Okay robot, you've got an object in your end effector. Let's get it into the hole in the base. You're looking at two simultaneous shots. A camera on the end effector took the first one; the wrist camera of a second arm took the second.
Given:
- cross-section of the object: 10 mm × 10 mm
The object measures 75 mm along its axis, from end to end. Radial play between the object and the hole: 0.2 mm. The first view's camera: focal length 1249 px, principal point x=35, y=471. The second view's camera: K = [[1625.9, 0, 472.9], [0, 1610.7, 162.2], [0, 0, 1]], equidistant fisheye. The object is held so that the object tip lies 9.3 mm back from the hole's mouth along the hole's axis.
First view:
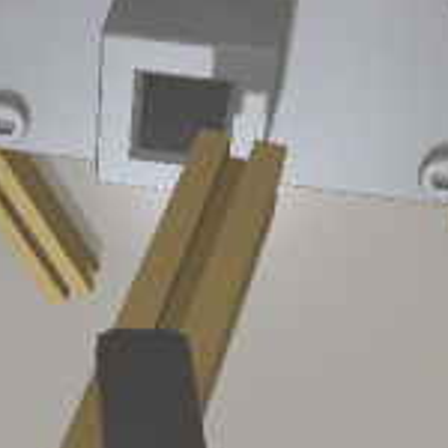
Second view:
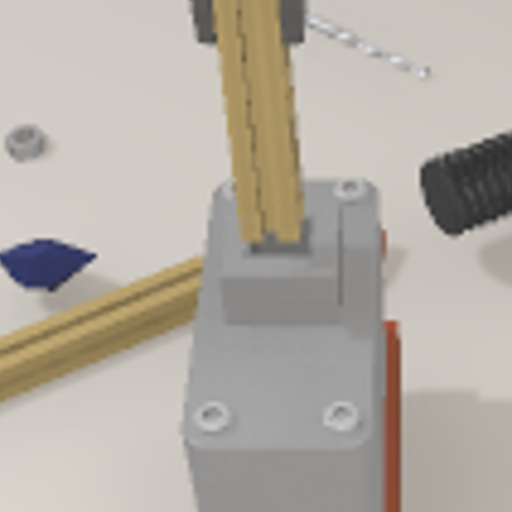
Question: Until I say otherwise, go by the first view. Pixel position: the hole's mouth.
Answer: x=181, y=121
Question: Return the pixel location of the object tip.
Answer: x=237, y=174
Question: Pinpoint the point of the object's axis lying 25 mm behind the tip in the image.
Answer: x=184, y=310
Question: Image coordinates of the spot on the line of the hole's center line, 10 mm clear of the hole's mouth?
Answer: x=169, y=167
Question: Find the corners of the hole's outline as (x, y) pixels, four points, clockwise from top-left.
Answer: x=142, y=77, x=229, y=87, x=219, y=163, x=136, y=153
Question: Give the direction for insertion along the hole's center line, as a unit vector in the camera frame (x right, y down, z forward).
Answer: [0.22, -0.72, 0.66]
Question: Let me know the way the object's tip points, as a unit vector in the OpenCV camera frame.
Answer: [0.32, -0.71, 0.62]
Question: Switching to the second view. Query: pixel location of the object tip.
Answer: x=273, y=224
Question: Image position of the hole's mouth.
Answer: x=280, y=233
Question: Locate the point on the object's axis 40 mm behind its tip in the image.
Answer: x=252, y=22
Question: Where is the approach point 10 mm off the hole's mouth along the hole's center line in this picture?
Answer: x=276, y=191
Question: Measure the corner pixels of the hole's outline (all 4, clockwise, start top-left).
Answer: x=254, y=214, x=311, y=213, x=308, y=252, x=250, y=253
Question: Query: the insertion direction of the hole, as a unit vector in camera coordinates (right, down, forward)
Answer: [-0.01, 0.76, 0.65]
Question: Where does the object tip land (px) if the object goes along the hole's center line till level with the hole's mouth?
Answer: x=277, y=263
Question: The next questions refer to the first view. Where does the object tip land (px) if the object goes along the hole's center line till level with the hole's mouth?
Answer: x=246, y=130
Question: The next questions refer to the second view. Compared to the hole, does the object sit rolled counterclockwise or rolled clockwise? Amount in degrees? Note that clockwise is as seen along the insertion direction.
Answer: Clockwise, 1°
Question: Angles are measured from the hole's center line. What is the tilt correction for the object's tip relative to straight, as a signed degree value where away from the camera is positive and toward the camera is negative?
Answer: +6°
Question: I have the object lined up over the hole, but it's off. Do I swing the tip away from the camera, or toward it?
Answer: Away from the camera.
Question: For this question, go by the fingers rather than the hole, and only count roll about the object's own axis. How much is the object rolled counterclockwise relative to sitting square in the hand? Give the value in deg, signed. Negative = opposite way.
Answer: 0
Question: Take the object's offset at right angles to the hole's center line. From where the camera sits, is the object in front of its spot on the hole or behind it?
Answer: in front
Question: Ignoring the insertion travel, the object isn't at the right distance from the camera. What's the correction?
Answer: Move it farther from the camera.
